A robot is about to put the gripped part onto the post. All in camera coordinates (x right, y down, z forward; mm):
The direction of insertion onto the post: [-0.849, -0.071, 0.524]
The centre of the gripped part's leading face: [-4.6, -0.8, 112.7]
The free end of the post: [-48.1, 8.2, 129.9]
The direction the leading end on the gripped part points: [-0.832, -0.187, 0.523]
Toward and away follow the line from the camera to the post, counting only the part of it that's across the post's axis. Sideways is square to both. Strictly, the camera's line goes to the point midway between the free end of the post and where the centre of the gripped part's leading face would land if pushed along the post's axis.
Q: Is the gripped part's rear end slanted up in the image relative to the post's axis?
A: No
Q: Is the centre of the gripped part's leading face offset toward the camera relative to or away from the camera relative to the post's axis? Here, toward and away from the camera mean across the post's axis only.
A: Away
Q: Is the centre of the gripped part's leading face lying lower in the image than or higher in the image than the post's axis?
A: Higher
